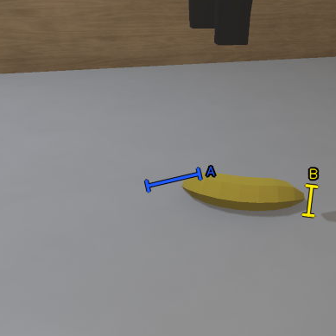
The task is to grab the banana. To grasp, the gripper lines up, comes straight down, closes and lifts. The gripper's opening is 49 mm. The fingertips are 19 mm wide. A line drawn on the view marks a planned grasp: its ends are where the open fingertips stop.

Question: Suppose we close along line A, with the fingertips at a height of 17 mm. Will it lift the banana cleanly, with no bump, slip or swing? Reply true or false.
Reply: false
